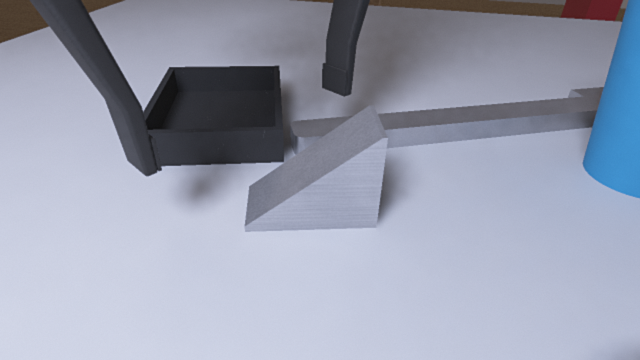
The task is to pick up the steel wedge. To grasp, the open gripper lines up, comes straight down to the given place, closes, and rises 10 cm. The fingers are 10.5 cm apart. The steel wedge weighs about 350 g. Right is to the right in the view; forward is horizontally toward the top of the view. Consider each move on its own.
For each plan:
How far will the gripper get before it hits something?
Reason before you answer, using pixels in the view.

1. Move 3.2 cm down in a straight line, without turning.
Path of the gripper's tip: (256, 121) to (260, 178)
Height above the table: 3.4 cm to 0.2 cm
After 2.2 cm, a finger hits the wrench at (343, 132).
Answer: About 2.2 cm

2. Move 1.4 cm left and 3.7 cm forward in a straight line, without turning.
Path of the gripper's tip: (256, 121) to (238, 91)
Height above the table: 3.4 cm to 3.4 cm
Nothing is in the way.
Answer: All the way

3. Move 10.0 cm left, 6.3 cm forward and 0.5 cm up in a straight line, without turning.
Path of the gripper's tip: (256, 121) to (98, 62)
Height above the table: 3.4 cm to 4.0 cm
Nothing is in the way.
Answer: All the way

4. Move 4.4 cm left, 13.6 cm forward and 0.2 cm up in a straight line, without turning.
Path of the gripper's tip: (256, 121) to (220, 35)
Height above the table: 3.4 cm to 3.6 cm
Nothing is in the way.
Answer: All the way
